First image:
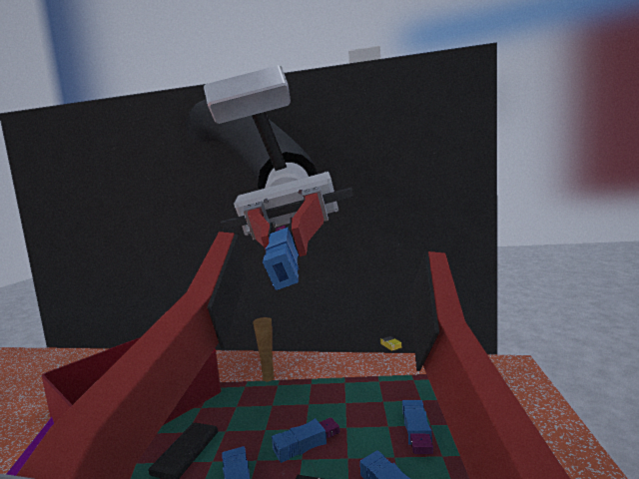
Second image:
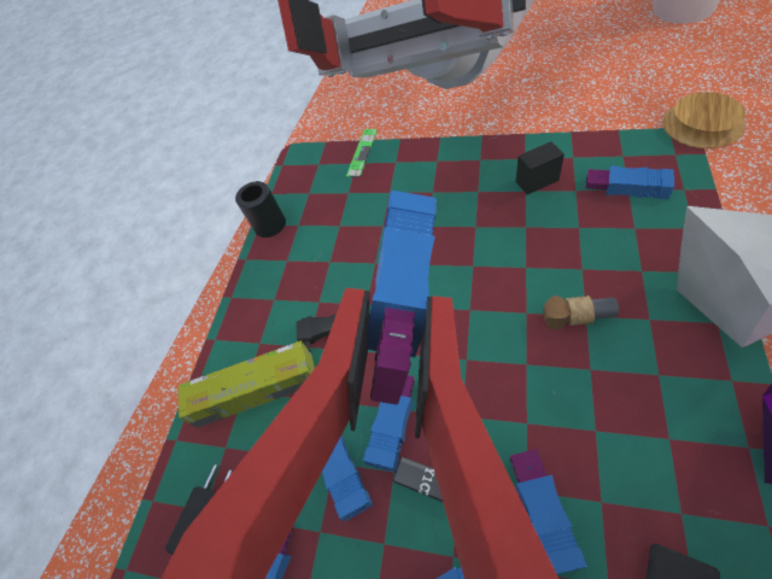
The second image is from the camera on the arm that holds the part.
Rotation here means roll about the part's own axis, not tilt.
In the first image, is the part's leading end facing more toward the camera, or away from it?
Toward
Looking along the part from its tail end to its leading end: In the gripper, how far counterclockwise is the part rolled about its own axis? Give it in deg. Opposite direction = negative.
-6.3
